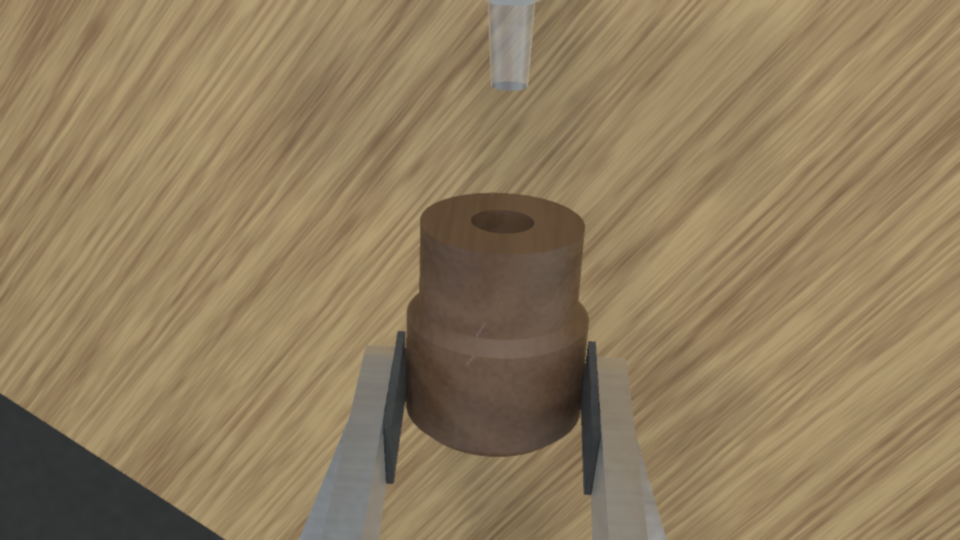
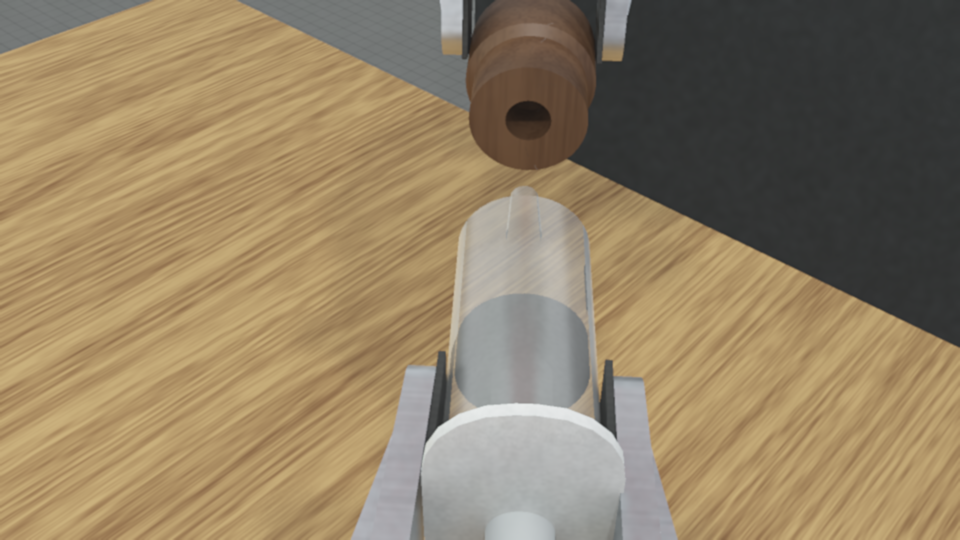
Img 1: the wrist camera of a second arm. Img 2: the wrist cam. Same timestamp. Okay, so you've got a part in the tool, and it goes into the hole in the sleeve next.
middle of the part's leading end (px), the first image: (509, 86)
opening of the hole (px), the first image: (502, 221)
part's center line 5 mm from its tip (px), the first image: (510, 43)
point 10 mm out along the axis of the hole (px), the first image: (506, 141)
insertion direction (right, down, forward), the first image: [-0.04, 0.91, 0.42]
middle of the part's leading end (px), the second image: (524, 197)
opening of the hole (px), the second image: (528, 120)
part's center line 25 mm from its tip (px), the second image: (522, 303)
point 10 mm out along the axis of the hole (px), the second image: (526, 154)
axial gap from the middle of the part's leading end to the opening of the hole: 15.4 mm
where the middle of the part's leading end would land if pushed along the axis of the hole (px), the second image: (527, 143)
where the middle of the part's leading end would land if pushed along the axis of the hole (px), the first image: (503, 208)

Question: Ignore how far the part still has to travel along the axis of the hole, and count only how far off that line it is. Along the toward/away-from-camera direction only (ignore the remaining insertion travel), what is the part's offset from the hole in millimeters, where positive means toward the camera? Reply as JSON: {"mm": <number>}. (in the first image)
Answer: {"mm": -4.5}

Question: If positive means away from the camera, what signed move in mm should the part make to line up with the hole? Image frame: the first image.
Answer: -4.5 mm

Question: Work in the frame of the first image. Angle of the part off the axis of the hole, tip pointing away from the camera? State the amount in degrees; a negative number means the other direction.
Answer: 0

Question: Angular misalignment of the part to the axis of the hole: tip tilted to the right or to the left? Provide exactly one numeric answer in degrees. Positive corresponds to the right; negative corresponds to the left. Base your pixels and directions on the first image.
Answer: 2
